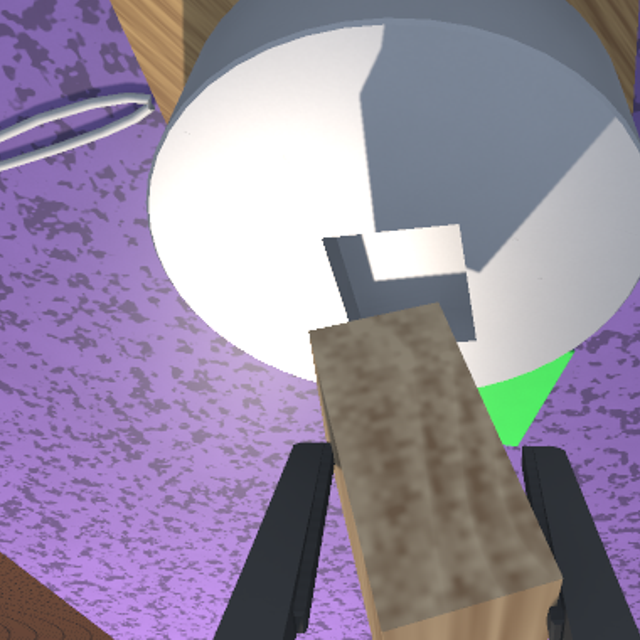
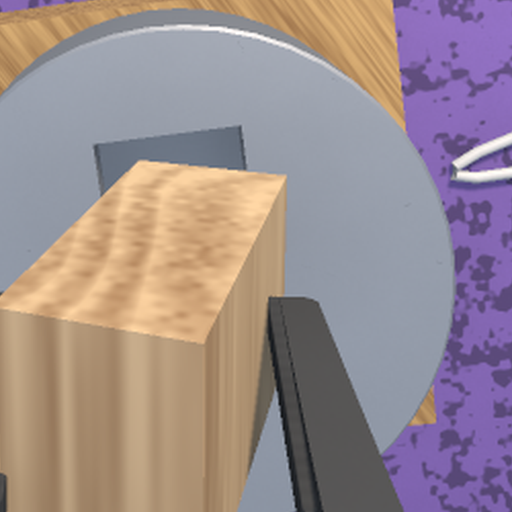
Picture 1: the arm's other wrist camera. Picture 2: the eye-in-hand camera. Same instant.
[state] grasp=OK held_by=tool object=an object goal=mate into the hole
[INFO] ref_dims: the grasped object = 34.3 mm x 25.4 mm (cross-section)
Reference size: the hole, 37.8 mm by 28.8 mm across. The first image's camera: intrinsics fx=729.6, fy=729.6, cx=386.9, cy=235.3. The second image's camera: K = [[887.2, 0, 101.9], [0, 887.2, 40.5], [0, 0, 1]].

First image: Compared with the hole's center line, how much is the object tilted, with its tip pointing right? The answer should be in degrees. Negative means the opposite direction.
-17

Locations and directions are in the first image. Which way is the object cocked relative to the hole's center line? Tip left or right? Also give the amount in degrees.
17 deg left

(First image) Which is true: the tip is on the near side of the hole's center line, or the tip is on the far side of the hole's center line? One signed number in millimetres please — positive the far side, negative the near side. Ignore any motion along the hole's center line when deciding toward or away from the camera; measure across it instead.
1.8

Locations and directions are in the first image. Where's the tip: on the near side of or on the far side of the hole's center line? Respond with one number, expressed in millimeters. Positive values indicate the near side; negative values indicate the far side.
-1.8

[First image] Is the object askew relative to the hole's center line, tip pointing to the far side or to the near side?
far side

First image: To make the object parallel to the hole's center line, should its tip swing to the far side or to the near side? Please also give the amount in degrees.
5 deg to the near side

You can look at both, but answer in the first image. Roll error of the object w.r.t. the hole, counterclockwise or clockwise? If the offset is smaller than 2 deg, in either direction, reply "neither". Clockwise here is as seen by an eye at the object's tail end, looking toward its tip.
clockwise

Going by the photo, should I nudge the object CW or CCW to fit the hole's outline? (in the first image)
Nudge it 8° CCW.
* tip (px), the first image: (378, 374)
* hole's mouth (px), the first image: (403, 292)
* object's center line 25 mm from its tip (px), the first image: (413, 480)
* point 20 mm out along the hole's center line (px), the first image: (401, 365)
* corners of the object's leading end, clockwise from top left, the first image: (308, 330), (438, 301), (437, 411), (325, 439)
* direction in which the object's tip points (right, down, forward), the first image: [-0.25, -0.61, 0.75]
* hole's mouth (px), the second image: (179, 228)
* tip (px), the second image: (210, 263)
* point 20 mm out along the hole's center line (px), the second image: (183, 268)
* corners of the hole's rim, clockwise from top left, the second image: (92, 144), (241, 125), (265, 311), (120, 327)
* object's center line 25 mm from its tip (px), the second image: (169, 334)
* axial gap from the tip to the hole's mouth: 21.2 mm
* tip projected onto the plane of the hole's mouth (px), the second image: (203, 221)
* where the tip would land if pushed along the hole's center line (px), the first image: (383, 297)
